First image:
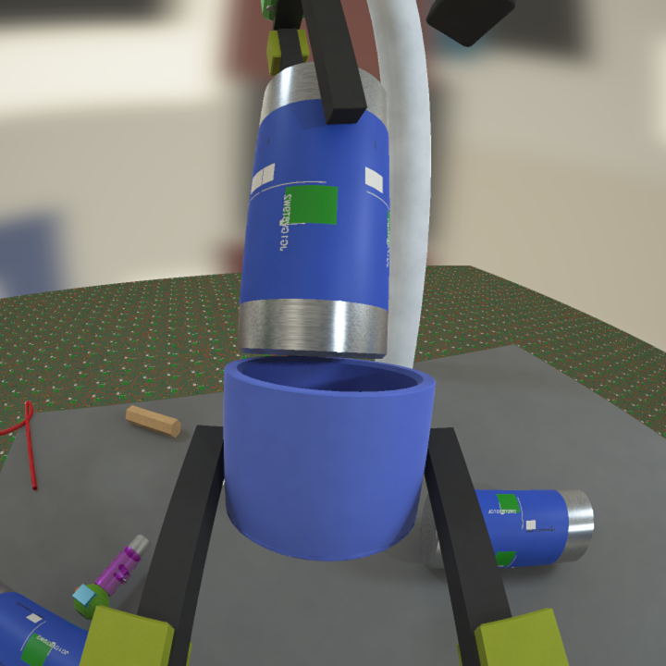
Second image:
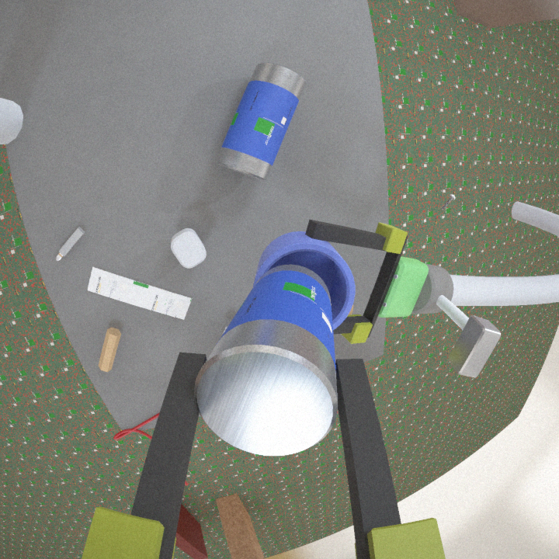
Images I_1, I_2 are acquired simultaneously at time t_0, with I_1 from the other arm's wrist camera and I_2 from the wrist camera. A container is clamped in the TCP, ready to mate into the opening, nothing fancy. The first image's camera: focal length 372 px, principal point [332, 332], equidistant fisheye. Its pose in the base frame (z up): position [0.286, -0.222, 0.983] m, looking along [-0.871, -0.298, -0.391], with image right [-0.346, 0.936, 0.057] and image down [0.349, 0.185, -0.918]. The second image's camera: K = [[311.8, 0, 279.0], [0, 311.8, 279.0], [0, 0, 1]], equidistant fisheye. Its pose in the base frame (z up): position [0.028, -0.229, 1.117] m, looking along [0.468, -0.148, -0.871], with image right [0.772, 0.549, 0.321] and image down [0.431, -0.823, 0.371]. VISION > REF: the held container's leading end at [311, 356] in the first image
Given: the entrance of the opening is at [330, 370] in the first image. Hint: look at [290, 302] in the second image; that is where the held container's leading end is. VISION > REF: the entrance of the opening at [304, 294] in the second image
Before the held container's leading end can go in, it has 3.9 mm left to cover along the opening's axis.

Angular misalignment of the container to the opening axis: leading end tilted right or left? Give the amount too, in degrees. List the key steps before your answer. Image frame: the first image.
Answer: Leading end at [311, 356]
50 mm back along its center line: [317, 240]
If it were straight, that would be at [319, 237]
The difference has a component of 2.5 px left
At about 2.34 px/mm, that's 2.5 / 2.34 = 1.1 mm
Its tail end leans asin(1.1 / 50) = 1° that way, so its leading end points right
So: Right, 1 degree
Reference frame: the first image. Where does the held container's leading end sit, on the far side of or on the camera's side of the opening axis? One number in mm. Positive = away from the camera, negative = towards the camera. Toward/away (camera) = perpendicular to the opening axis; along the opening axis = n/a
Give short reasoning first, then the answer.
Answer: The first image: leading end at [311, 356], opening at [330, 370]
The second image: leading end at [290, 302], opening at [304, 294]
Let g be the gap along the axis, d the offset away from the first image's camera, and s the offset to the right in the first image
s ≈ -7.8 mm
In the first image it looks 5.4 mm out along the axis: 0.99 g + 0.17 d = 5.4
In the second image it looks -12.0 mm across the axis (right is positive): -0.88 d + 0.47 s = -12.0
Solving: g = 3.8 mm, d = 9.5 mm
So: 9.5
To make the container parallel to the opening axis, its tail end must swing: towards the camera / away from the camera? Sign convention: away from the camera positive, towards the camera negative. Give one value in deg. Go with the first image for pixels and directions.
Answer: -7
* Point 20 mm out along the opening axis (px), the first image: [333, 319]
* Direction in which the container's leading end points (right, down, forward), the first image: [-0.04, 1.00, -0.06]
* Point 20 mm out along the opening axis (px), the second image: [306, 303]
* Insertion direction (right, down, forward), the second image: [-0.01, -0.30, 0.95]
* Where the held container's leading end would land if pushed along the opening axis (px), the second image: [290, 300]
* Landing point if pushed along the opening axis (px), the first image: [311, 365]
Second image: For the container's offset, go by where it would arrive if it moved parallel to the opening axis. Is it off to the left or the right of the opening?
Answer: left
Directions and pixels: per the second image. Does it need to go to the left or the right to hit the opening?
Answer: right
